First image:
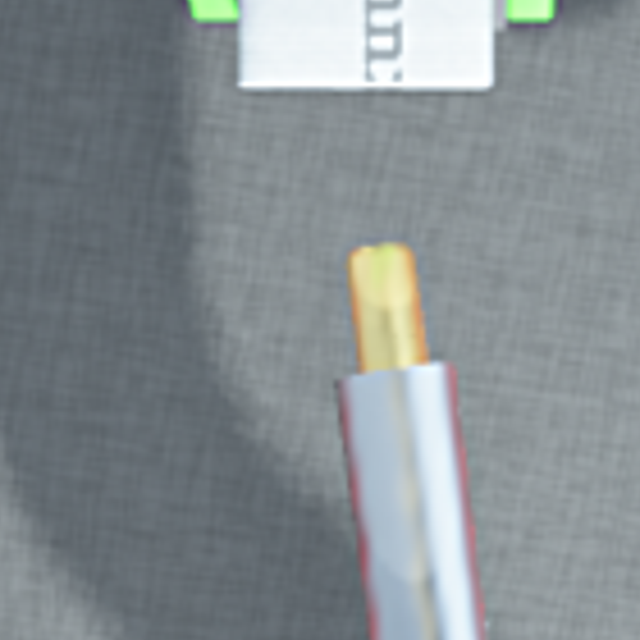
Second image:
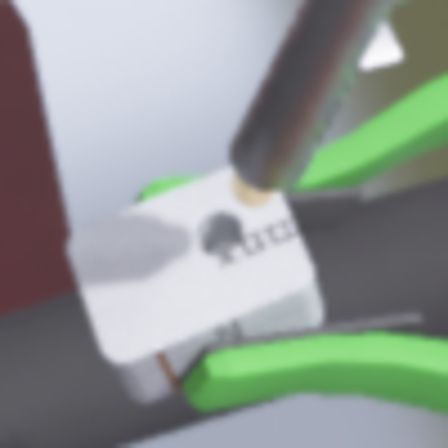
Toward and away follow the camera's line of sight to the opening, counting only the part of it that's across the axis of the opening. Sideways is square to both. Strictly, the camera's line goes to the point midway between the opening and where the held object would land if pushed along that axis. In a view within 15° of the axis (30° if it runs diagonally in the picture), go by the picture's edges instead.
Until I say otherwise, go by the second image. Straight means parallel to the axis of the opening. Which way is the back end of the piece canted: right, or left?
It's canted right.

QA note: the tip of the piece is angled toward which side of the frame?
Left

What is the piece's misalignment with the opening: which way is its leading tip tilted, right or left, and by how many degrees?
Left, 18 degrees

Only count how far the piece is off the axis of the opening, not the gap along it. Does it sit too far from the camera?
No.

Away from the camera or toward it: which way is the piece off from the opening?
toward

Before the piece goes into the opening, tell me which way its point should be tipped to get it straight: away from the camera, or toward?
Toward

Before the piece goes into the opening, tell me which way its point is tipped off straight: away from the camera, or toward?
Away

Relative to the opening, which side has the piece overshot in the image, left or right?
Right

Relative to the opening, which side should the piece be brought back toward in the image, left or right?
Left
